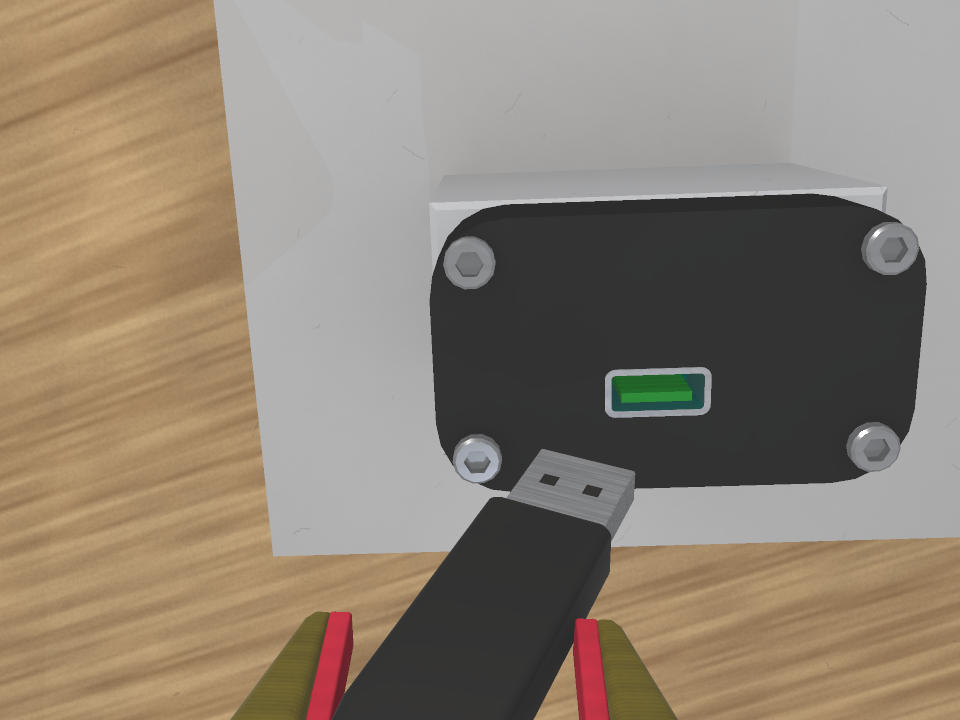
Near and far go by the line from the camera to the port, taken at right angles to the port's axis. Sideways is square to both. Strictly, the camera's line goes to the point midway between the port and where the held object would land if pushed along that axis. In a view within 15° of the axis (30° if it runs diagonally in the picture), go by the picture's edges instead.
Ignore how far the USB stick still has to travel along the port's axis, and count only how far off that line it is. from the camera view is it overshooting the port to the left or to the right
to the left
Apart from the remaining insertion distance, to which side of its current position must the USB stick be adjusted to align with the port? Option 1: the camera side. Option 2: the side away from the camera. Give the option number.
1
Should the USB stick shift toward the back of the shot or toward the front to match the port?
Toward the front
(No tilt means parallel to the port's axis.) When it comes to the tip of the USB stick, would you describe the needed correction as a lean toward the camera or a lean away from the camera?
Away
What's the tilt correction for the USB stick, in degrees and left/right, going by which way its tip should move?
29° left
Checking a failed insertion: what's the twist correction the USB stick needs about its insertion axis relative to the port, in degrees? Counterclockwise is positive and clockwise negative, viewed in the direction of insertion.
3°
